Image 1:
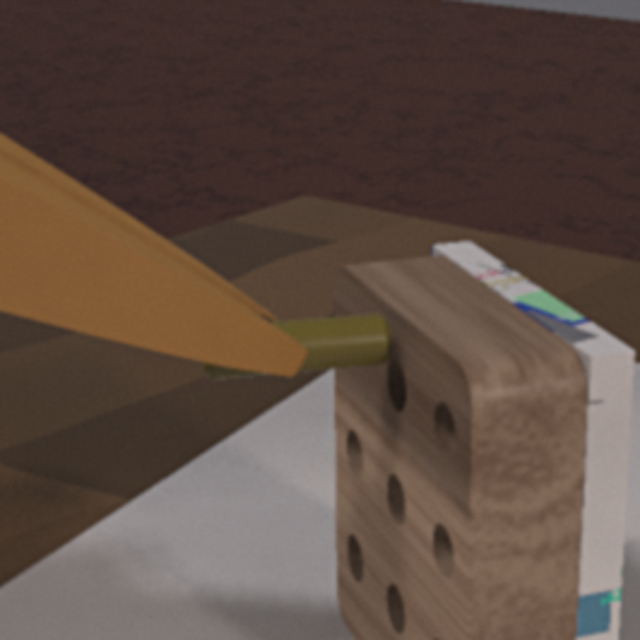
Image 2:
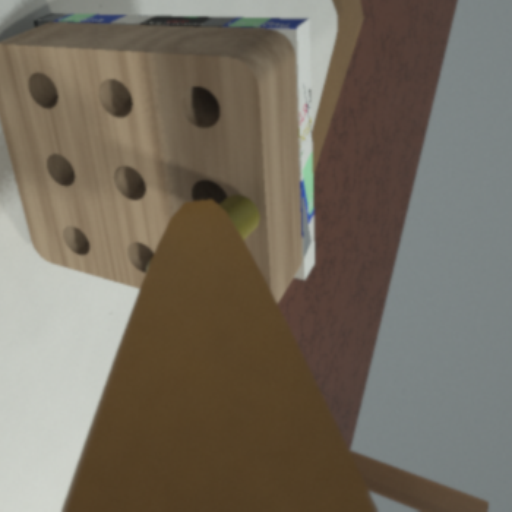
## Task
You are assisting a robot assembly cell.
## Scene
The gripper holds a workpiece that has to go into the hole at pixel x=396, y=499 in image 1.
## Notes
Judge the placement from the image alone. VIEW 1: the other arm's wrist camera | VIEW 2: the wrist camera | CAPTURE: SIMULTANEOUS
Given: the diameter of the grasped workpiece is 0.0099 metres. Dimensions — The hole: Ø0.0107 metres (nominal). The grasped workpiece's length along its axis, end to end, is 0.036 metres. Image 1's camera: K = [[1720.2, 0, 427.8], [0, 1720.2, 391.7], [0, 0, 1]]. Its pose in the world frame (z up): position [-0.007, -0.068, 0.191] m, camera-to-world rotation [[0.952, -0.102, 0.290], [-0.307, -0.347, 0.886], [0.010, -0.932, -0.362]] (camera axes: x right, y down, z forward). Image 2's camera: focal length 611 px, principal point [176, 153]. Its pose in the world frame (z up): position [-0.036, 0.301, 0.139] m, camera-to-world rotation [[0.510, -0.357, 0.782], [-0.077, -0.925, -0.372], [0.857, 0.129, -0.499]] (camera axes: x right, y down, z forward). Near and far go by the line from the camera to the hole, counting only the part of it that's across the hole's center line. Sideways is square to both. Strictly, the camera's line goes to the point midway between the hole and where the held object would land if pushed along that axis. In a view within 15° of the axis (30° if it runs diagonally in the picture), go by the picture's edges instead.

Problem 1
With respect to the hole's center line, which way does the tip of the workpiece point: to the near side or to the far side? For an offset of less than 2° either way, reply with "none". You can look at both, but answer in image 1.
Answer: Near side
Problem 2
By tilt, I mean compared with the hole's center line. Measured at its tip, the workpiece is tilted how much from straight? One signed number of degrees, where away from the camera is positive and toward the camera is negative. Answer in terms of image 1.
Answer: -7°
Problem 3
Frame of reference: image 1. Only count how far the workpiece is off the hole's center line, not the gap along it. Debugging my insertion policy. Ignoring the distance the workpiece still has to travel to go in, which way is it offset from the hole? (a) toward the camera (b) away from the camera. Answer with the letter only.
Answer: a
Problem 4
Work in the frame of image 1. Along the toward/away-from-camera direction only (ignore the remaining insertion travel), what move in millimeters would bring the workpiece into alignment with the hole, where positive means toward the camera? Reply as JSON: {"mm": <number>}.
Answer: {"mm": -14.5}
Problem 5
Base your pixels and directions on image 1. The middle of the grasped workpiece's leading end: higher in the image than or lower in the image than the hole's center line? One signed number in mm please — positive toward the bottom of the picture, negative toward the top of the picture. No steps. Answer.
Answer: -31.7
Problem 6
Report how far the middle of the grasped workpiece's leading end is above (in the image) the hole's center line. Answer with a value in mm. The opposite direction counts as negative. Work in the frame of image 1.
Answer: 31.7
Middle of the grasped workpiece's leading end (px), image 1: [387, 338]
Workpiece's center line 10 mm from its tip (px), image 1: [336, 342]
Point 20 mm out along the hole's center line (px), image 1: [301, 514]
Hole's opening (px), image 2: [129, 183]
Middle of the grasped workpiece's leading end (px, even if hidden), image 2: [242, 211]
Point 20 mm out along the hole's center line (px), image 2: [84, 220]
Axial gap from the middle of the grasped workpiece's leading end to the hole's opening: 2.3 mm
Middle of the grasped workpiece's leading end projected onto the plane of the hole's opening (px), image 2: [246, 207]
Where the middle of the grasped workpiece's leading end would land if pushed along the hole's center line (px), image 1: [397, 337]
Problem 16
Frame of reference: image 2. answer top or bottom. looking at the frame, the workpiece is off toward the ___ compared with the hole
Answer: bottom
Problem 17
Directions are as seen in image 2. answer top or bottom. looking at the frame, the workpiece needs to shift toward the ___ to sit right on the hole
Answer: top
